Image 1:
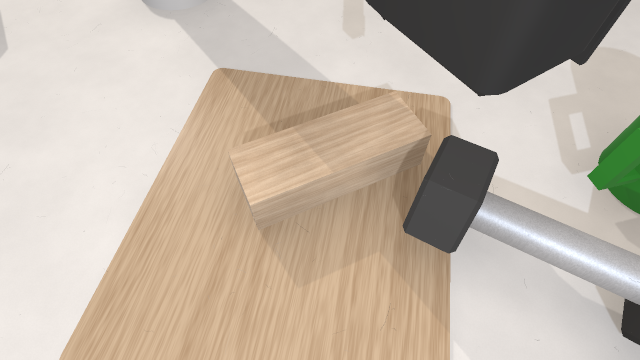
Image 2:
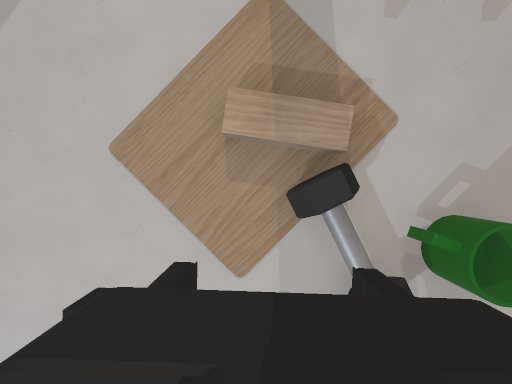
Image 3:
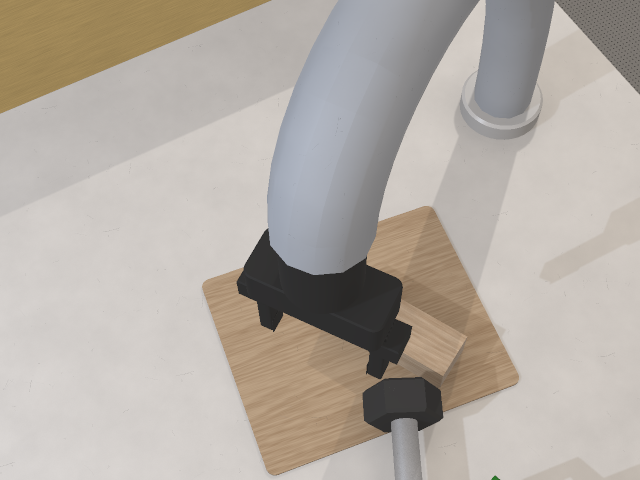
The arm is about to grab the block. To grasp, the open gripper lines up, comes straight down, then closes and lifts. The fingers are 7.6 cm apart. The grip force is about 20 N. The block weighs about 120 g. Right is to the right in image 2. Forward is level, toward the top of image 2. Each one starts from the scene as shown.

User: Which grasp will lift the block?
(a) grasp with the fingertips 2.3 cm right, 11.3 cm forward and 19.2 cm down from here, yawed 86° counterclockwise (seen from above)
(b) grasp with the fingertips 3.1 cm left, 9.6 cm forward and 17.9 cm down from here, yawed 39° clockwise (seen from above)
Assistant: (a)
